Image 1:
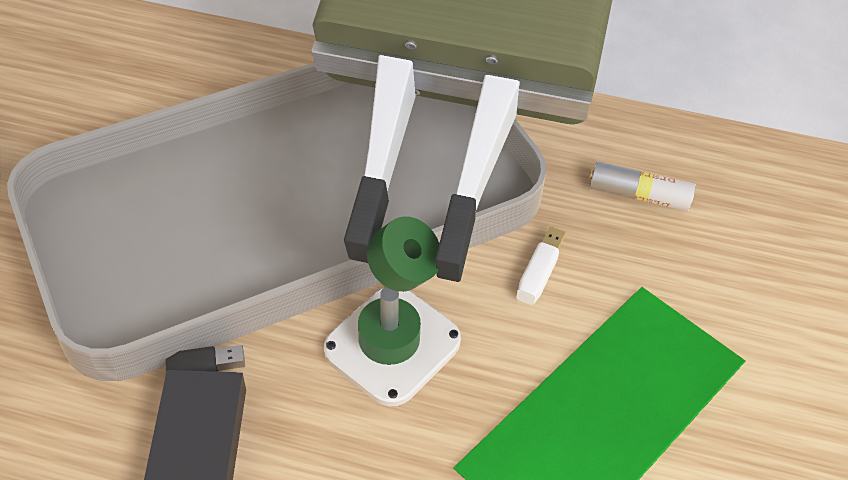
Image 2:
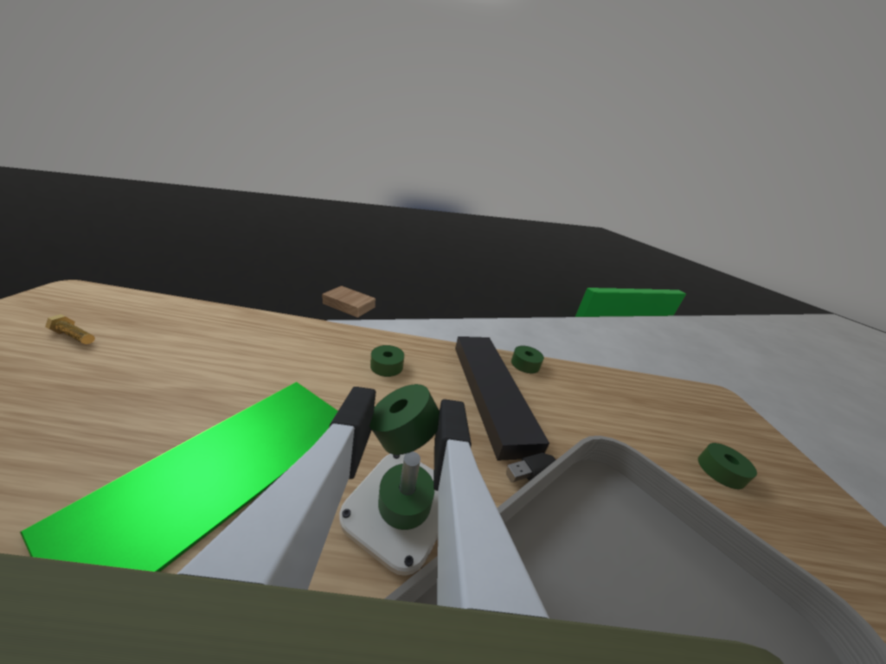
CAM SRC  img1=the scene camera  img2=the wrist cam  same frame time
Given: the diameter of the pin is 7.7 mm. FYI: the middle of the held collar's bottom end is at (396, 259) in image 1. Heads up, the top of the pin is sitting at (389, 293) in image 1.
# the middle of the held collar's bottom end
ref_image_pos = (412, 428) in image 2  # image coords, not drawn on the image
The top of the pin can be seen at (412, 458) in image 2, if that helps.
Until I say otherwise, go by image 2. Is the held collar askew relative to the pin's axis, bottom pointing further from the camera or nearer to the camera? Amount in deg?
5° nearer
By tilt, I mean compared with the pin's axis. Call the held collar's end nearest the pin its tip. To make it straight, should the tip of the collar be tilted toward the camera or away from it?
The tip should be tilted 5° away from the camera.
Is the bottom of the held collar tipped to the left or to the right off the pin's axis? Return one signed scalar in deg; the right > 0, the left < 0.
+33
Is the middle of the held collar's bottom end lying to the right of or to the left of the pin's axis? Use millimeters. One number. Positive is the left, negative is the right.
+2.0
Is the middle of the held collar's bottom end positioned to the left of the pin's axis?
yes
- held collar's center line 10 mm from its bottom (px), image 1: (409, 251)
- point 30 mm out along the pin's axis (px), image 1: (389, 249)
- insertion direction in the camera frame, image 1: [-0.03, 0.62, 0.78]
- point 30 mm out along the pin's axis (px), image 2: (420, 410)
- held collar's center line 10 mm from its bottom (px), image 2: (401, 410)
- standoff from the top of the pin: 21.4 mm
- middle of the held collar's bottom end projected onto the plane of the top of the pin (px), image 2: (407, 462)
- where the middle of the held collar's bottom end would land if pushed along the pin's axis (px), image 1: (395, 290)
